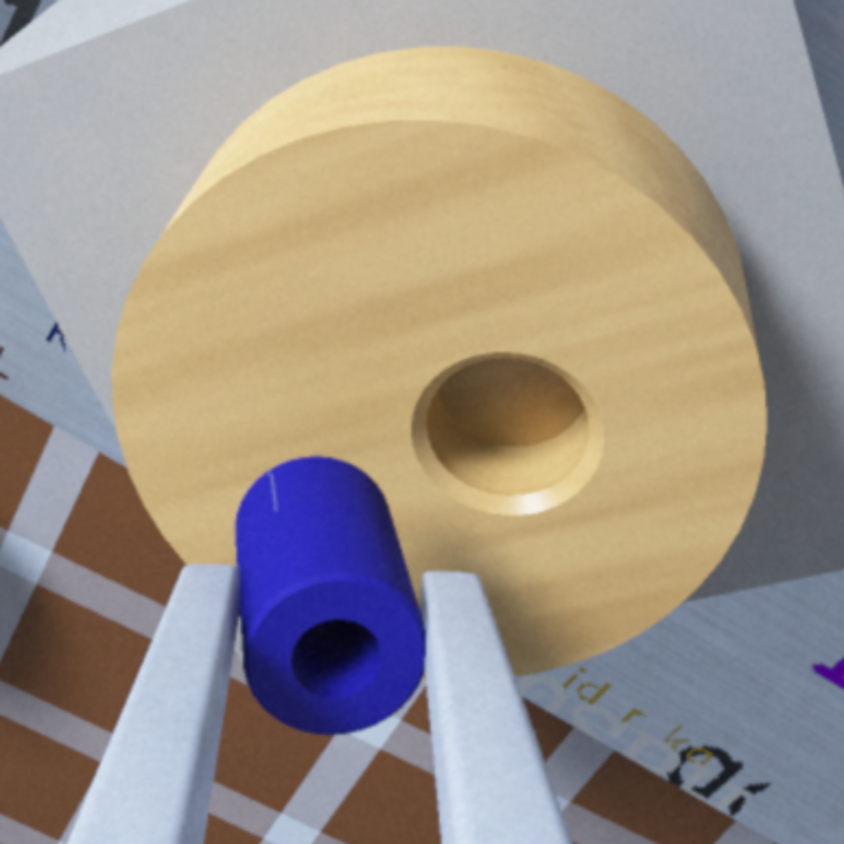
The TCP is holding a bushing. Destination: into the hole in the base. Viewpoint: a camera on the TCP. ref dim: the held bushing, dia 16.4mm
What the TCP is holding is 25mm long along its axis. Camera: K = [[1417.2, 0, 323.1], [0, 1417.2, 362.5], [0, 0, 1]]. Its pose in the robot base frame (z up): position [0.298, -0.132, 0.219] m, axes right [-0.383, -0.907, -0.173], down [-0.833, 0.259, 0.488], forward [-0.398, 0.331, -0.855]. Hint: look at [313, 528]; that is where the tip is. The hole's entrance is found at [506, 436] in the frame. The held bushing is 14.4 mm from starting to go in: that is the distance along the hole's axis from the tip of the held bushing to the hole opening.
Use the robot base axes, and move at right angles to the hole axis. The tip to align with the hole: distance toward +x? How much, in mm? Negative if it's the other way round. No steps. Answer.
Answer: -3
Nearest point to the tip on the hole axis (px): [497, 512]
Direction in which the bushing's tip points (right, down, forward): [-0.09, -0.34, 0.94]
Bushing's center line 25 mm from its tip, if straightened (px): [262, 693]
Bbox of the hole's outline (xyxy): [424, 365, 589, 503]
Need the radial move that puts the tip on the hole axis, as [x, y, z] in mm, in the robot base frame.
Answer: [-3.3, -19.0, 0.0]
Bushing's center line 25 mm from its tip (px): [336, 657]
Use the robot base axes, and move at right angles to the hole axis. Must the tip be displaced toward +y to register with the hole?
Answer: No
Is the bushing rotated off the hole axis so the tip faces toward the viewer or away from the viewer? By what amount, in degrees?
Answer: Away, 11.9 deg
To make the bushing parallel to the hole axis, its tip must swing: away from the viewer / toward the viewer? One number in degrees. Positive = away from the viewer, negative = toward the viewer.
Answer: -11.9
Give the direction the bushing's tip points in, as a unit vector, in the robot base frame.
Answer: [-0.05, 0.30, -0.95]
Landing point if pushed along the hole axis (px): [336, 452]
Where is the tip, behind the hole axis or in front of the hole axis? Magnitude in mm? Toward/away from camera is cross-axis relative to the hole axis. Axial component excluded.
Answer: Behind, 7 mm
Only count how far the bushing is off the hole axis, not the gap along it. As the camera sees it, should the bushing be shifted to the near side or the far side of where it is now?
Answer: the near side
